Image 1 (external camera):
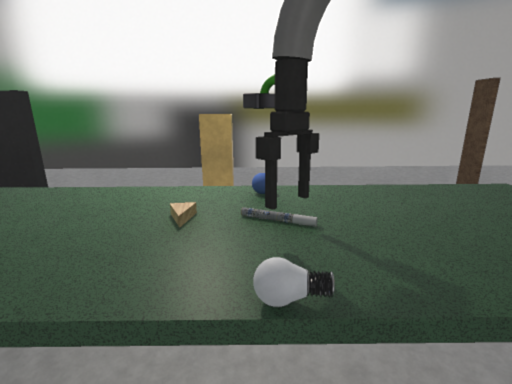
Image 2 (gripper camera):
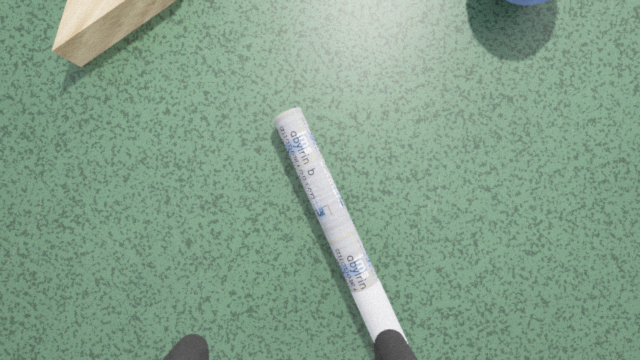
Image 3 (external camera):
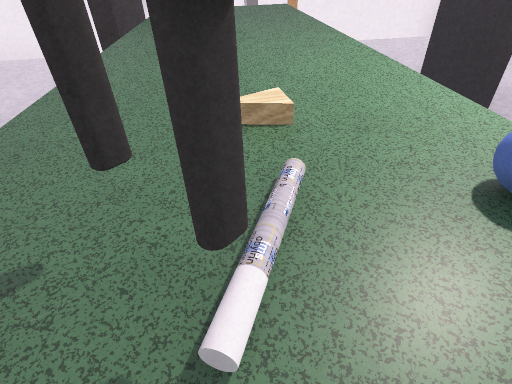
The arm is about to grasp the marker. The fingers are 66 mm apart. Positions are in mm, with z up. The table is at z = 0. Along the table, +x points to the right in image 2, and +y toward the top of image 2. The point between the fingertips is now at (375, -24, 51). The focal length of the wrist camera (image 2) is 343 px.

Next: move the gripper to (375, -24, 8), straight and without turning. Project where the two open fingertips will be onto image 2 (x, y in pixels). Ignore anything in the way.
(234, 318) and (359, 315)

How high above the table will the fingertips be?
8 mm

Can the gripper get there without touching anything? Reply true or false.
false
